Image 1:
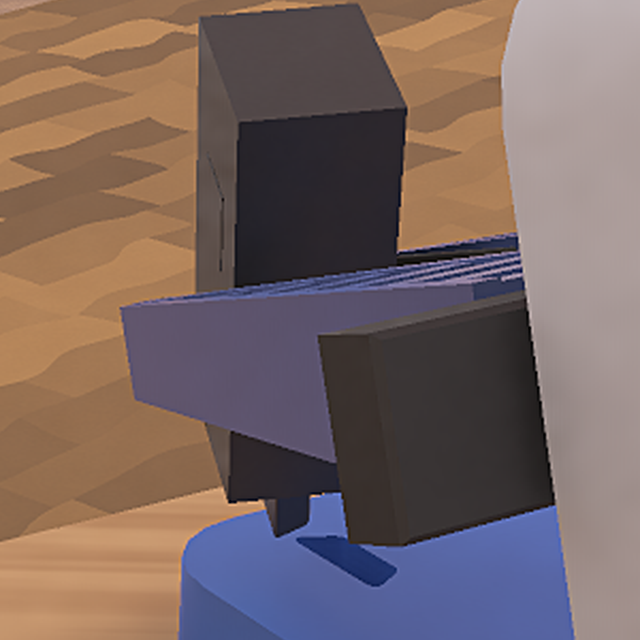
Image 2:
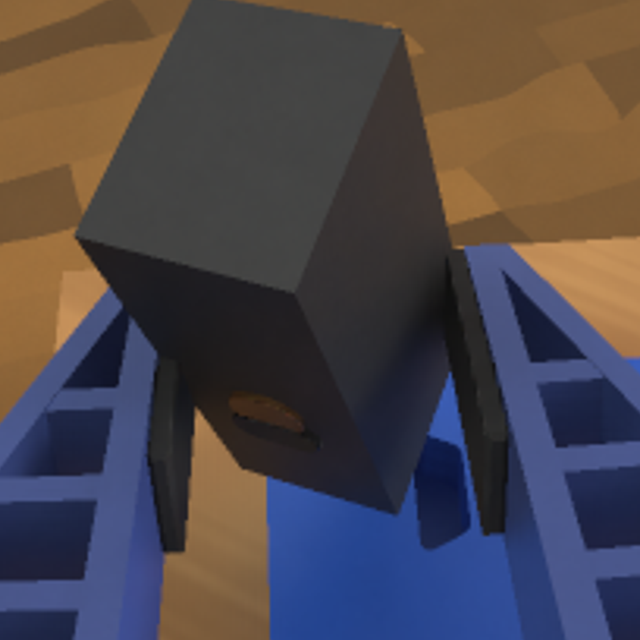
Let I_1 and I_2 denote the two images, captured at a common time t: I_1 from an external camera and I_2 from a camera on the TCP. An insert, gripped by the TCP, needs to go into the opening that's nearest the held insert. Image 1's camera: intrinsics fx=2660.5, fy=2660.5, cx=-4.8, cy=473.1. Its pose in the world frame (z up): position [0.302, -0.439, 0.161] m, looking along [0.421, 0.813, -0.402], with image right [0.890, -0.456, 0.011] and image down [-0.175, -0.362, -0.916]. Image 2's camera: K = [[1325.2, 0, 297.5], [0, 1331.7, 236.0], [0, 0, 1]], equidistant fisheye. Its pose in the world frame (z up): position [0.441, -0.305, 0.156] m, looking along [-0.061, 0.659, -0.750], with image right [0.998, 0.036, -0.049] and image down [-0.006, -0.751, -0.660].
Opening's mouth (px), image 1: (351, 557)
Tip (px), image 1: (281, 500)
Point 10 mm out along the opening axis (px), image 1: (357, 467)
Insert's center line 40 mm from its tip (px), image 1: (296, 156)
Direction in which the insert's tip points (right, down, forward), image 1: [0.03, 0.79, 0.62]
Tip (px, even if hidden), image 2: (370, 427)
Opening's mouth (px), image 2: (440, 489)
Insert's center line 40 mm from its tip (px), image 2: (275, 211)
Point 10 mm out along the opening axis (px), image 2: (445, 433)
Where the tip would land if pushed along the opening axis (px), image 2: (370, 463)
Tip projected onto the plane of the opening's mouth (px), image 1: (278, 559)

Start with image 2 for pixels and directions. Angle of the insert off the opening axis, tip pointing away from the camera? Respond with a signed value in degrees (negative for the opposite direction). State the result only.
12

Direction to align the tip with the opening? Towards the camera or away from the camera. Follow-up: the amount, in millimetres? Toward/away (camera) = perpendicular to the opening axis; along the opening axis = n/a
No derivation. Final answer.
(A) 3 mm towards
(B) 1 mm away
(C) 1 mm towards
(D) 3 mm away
A

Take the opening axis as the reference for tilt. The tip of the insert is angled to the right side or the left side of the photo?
It is angled to the right side.

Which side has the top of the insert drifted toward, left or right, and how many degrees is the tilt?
Left, 8°

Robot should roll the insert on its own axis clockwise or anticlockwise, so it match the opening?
anticlockwise
